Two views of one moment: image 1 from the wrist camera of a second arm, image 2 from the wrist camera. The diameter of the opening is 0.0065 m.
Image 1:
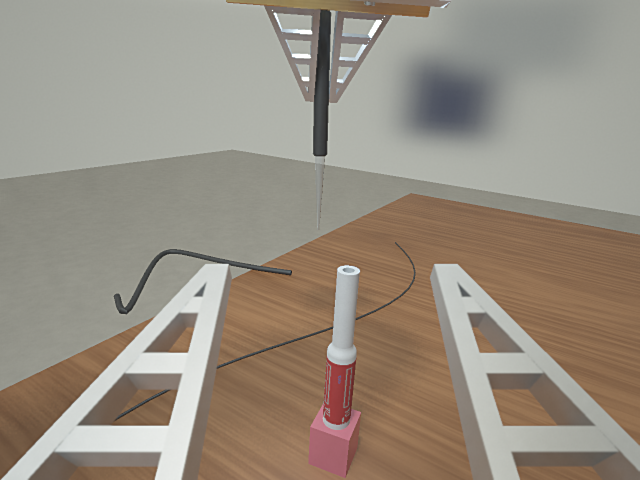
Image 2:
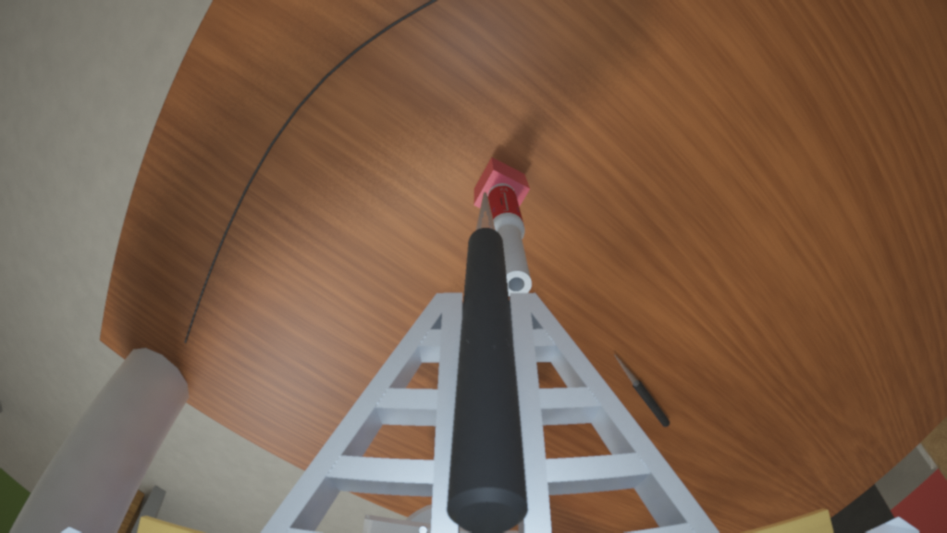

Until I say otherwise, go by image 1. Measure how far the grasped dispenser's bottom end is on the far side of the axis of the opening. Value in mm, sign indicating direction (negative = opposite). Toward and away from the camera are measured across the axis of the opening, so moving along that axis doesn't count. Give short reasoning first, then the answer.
Image 1: leading end at (318, 229), opening at (348, 270)
Image 2: leading end at (485, 193), opening at (516, 284)
Let g be the gap along the axis, d the offset away from image 1's camera, and s the offset to the right in image 1
s ≈ -18.3 mm
In image 1 it looks 22.6 mm out along the axis: 0.91 g + 0.41 d + 0.02 s = 22.6
In image 2 it looks -30.9 mm out along the axis: 0.52 g - 0.81 d + 0.28 s = -30.9
Solving: g = 8.5 mm, d = 37.2 mm
=> 37.2
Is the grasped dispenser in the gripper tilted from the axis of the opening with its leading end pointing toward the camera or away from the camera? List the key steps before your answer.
If it were straight, the grasped dispenser would be seen about 71° from end-on
It's seen about 75° from end-on
Its rear end leans 75 - 71 = 4° away from the camera, so its leading end points toward the camera
=> toward
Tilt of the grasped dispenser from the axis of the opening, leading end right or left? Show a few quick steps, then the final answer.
Leading end at (318, 229)
50 mm back along its center line: (320, 144)
If it were straight, that would be at (322, 145)
The difference has a component of 2.6 px left
At about 1.78 px/mm, that's 2.6 / 1.78 = 1.5 mm
Its rear end leans asin(1.5 / 50) = 2° that way, so its leading end points right
=> right
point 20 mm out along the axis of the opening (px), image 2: (521, 313)
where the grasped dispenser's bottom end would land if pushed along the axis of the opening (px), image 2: (484, 185)
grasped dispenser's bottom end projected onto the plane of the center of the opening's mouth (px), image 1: (317, 242)
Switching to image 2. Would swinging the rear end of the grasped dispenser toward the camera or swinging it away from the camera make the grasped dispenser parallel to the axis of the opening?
away
